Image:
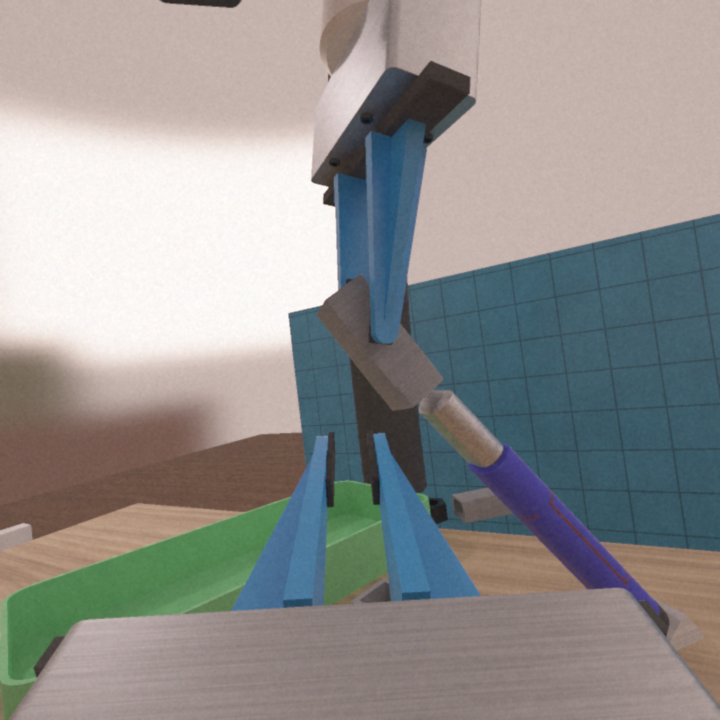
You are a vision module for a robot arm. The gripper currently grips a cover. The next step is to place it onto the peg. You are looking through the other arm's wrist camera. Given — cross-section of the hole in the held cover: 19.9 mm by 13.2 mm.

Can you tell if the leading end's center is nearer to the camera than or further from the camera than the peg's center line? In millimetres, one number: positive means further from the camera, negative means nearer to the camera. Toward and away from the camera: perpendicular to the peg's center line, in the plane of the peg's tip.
0.5

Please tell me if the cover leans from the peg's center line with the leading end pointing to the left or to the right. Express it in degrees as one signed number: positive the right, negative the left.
-6

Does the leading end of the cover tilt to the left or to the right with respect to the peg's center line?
left

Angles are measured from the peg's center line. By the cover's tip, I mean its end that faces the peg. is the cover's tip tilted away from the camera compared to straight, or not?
no

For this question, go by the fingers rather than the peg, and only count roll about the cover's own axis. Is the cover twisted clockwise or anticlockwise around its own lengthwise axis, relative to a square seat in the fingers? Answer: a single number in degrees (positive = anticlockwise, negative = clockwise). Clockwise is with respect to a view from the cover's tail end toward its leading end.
-1
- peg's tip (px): (431, 398)
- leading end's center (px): (417, 396)
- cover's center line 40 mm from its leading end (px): (353, 315)
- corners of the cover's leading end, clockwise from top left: (392, 411), (420, 386), (445, 379), (413, 408)
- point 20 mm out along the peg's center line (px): (396, 362)
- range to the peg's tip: 16.5 cm
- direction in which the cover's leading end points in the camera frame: [0.62, 0.78, 0.02]
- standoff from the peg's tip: 4.5 mm
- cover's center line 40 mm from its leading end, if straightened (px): (345, 321)
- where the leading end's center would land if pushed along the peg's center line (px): (425, 404)
